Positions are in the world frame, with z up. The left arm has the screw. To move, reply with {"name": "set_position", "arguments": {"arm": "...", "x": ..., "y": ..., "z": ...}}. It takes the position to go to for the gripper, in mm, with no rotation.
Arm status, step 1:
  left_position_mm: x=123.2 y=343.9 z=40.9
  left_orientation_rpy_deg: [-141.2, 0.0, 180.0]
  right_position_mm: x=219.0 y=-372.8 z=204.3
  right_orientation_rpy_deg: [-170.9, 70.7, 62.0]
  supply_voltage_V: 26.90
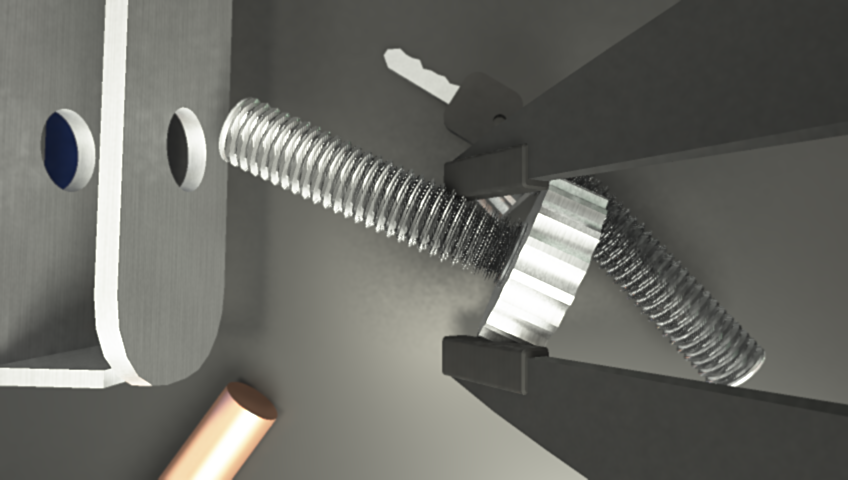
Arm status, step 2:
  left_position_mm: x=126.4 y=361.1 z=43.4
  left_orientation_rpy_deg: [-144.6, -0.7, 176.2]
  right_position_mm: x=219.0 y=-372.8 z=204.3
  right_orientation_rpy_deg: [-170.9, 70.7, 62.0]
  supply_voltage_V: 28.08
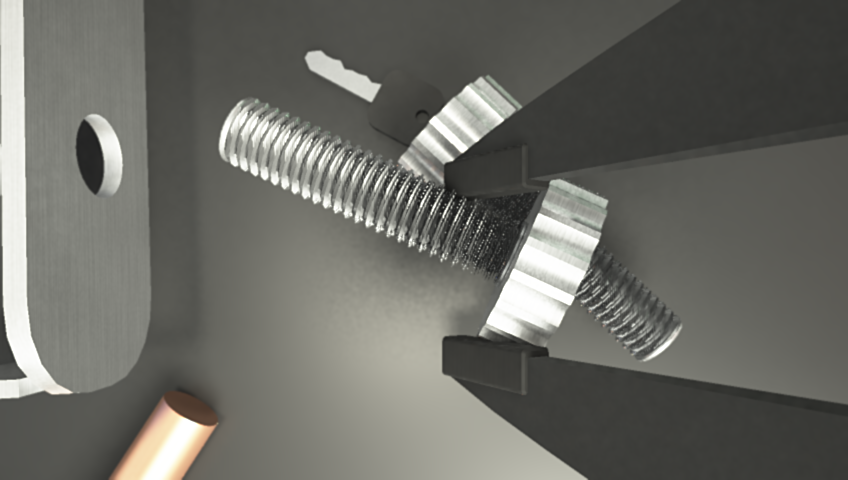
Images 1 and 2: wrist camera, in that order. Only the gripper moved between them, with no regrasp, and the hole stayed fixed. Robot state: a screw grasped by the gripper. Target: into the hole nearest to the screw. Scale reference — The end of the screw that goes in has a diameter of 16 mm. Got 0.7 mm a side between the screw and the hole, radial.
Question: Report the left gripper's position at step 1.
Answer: x=123.2 y=343.9 z=40.9

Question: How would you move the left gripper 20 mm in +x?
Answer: {"name": "set_position", "arguments": {"arm": "left", "x": 146.4, "y": 361.1, "z": 43.4}}
